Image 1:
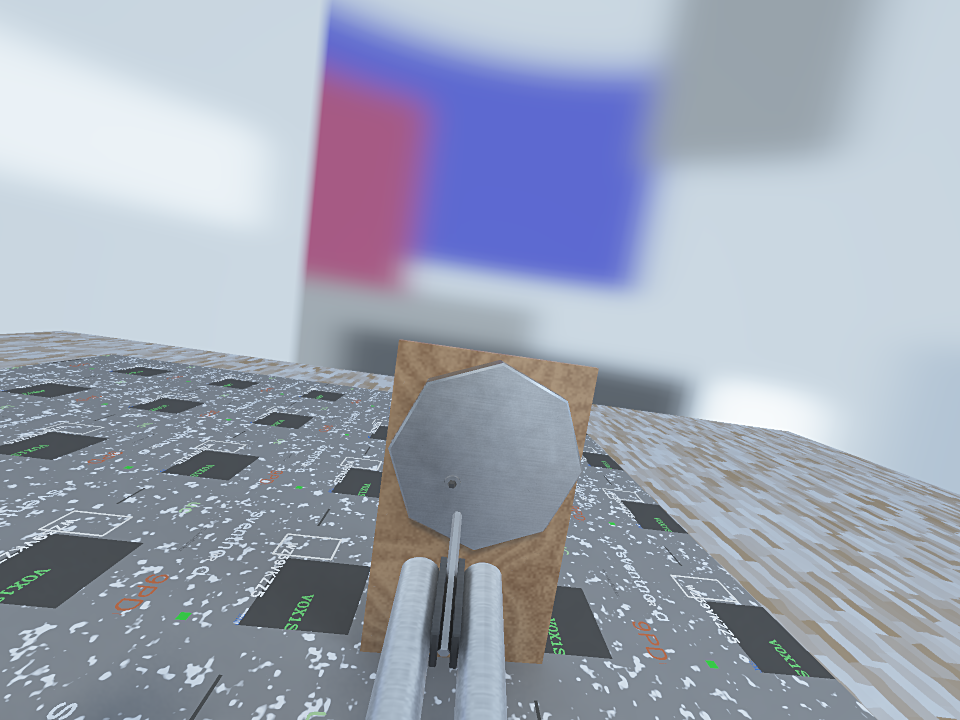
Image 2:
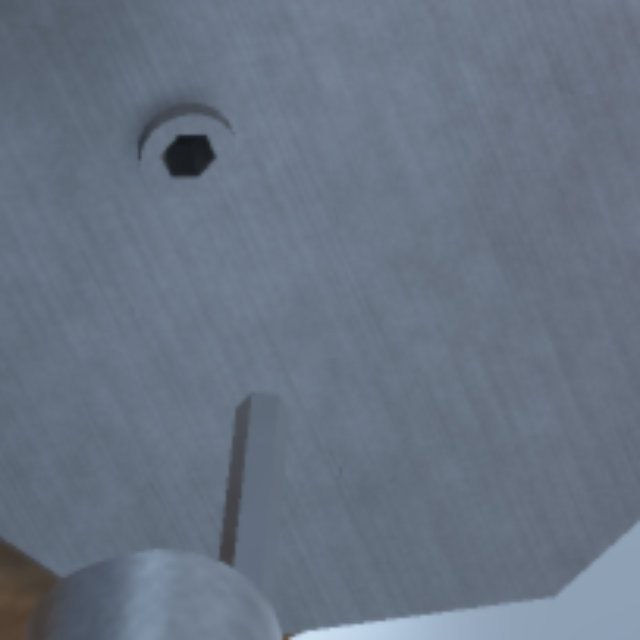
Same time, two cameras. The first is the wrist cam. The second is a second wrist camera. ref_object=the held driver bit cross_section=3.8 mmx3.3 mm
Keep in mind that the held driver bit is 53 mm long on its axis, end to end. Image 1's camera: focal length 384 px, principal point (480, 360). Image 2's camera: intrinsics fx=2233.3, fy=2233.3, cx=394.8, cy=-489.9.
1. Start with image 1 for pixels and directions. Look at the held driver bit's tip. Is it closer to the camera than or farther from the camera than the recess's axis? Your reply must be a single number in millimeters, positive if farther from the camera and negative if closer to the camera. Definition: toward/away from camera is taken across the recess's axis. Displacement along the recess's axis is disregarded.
-0.2
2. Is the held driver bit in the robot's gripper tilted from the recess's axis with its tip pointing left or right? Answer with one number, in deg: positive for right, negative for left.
5
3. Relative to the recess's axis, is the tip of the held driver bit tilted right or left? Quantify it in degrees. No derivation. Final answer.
5 degrees right
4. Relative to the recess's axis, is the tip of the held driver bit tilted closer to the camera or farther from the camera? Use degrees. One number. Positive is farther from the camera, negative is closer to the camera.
-13
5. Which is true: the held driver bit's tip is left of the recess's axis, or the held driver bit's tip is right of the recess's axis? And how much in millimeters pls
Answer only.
2.2 mm right
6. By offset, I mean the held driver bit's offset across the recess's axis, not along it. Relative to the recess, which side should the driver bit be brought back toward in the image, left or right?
Left
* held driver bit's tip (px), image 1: (457, 514)
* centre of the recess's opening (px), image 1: (452, 484)
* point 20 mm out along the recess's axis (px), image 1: (452, 505)
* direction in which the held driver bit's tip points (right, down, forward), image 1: [0.02, -0.36, 0.93]
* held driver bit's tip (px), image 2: (263, 409)
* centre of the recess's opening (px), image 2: (188, 156)
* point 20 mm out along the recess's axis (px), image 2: (227, 317)
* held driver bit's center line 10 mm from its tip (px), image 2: (252, 520)
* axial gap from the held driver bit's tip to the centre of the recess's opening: 27.9 mm
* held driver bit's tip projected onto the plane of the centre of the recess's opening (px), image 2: (204, 172)
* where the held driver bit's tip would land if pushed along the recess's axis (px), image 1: (456, 483)
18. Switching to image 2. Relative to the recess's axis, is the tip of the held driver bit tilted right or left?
right
